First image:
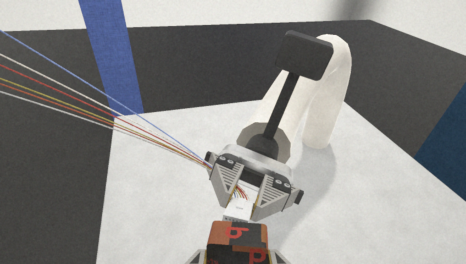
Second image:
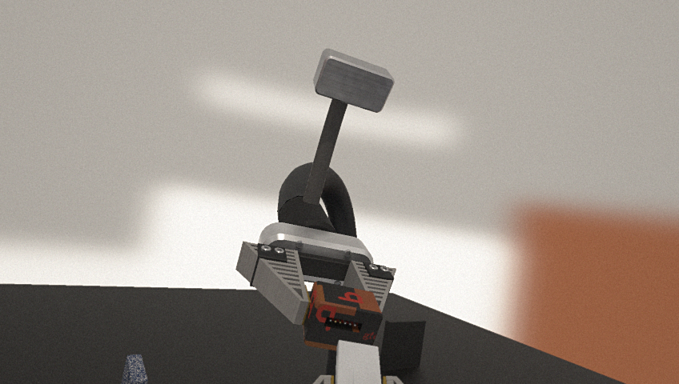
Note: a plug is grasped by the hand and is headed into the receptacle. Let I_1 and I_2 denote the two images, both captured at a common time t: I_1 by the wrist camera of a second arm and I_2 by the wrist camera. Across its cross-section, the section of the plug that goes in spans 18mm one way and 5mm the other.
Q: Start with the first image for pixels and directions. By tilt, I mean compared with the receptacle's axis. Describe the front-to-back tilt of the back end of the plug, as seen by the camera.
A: Leaning away from the camera
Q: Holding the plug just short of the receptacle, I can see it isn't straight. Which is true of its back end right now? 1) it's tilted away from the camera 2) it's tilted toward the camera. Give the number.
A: 1
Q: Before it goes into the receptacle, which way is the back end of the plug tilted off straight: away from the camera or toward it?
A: The back end is tilted 11° away from the camera.
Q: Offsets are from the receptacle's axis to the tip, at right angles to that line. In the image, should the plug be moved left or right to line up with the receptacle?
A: Right
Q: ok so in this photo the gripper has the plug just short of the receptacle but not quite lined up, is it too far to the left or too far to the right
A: too far to the left
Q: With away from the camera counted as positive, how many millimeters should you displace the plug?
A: -1 mm
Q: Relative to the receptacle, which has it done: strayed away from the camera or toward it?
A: away
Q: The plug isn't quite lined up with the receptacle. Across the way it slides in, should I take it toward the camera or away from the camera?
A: toward
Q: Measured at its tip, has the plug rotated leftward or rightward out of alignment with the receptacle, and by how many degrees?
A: Leftward, 7°
